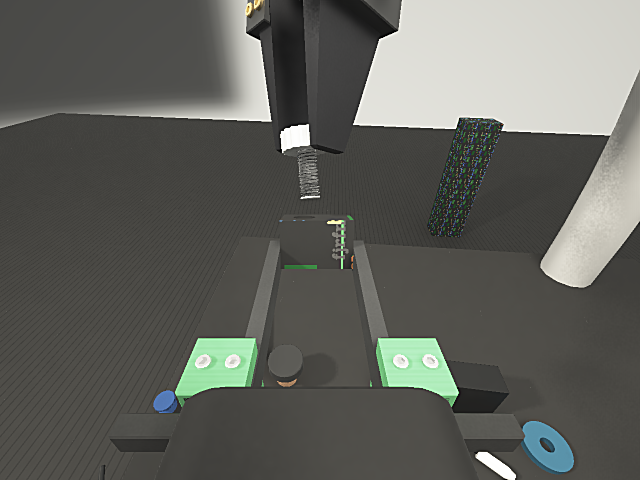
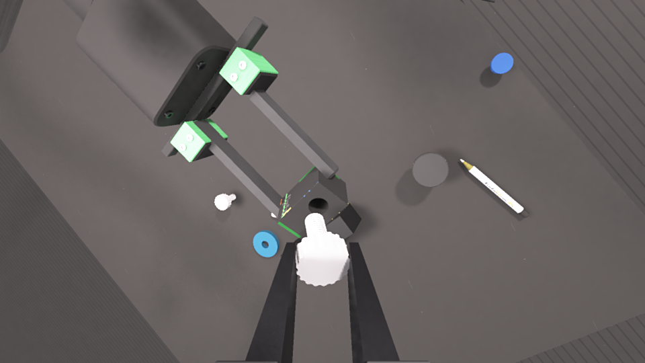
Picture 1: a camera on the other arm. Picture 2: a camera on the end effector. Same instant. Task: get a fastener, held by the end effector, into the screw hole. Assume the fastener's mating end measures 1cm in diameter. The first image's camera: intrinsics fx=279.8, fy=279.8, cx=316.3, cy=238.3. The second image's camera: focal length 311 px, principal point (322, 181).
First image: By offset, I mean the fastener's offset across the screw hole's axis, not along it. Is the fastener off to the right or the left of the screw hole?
It's off to the right.
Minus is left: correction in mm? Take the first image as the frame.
-3.1 mm
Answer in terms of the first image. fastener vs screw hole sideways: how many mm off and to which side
3.1 mm, right
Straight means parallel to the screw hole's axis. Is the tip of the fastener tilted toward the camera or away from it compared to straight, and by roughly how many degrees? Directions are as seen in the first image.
Toward the camera, 7.5°
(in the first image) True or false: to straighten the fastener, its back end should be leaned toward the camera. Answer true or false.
true
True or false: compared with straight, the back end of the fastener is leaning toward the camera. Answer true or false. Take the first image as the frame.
false
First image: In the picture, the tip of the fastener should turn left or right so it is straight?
left
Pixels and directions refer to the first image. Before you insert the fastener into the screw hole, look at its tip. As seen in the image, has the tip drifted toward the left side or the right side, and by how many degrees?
The right side, 4.4 degrees
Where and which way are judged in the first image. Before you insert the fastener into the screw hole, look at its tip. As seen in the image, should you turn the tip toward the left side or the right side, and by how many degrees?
The left side, 4.4 degrees
